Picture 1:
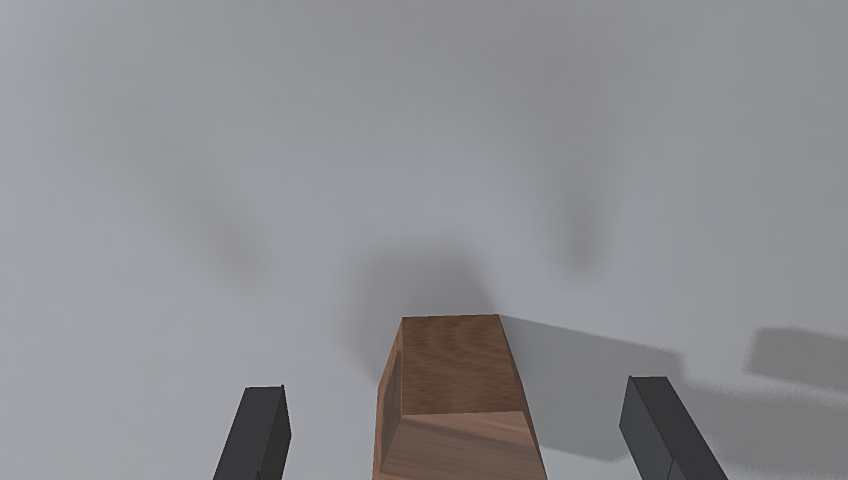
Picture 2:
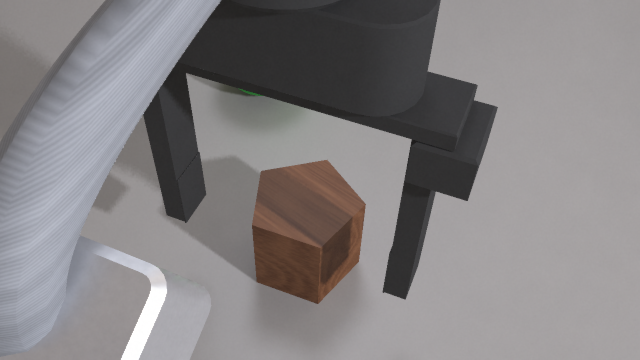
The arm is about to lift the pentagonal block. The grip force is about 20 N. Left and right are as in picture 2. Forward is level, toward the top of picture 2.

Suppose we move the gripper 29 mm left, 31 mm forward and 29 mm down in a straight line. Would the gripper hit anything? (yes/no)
yes
